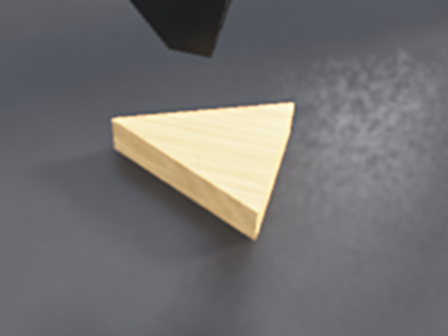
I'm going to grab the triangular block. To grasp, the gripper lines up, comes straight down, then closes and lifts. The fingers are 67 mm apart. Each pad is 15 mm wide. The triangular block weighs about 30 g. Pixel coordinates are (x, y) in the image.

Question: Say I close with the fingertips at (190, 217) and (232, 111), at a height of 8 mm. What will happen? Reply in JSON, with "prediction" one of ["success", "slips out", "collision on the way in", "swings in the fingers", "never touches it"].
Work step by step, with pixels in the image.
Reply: Way in: clear.
The fingers overlap it by 12 mm from their tips.
Width at the pads: 48 mm
Once gripped, the pads press on it about 25° from head-on.
Weight: about 30 g
Center of mass: (219, 157), 3 mm horizontally from the middle of where it's gripped
The pads can hold that.
Answer: {"prediction": "success"}
